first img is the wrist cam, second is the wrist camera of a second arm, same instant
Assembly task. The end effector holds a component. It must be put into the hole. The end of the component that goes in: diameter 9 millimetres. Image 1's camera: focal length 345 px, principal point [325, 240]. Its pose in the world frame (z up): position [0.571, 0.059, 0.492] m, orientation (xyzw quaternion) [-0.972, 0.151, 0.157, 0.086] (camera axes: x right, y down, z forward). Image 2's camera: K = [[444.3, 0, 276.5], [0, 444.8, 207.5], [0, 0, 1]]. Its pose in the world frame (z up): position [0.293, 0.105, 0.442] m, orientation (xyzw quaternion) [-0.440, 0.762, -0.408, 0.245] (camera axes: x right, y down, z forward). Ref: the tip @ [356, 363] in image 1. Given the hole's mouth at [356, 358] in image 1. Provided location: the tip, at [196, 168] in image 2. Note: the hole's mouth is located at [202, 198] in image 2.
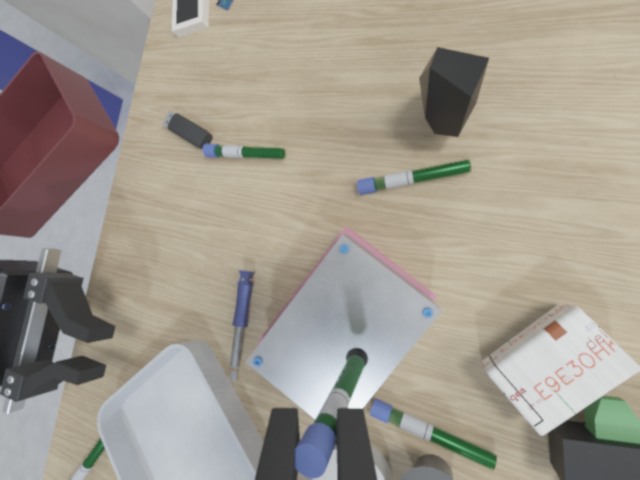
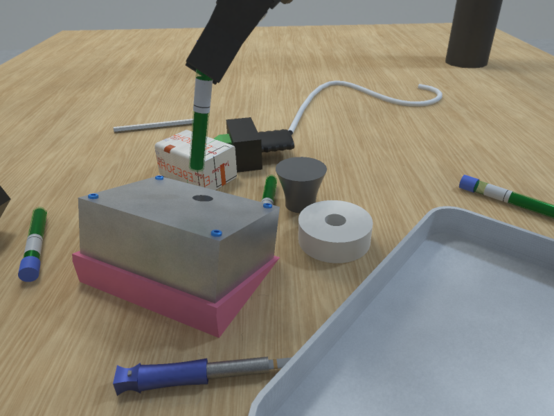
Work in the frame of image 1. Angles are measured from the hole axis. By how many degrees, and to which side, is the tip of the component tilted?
10° to the right
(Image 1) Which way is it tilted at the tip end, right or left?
right
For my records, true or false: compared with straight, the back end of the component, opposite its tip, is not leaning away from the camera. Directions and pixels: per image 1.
False
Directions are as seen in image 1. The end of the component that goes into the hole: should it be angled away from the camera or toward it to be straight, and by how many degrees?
Away from the camera, 2°
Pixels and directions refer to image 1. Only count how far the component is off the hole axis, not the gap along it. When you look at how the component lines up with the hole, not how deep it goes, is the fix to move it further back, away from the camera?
Yes
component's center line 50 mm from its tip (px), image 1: [328, 421]
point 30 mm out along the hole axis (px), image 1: [355, 384]
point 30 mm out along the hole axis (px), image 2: [205, 148]
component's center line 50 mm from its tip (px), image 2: [203, 82]
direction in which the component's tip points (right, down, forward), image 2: [-0.16, 0.87, 0.46]
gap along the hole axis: 18 mm
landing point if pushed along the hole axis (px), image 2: [194, 197]
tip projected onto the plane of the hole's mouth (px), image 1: [356, 350]
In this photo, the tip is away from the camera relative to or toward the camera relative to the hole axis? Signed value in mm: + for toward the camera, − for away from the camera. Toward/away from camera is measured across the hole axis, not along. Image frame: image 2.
0
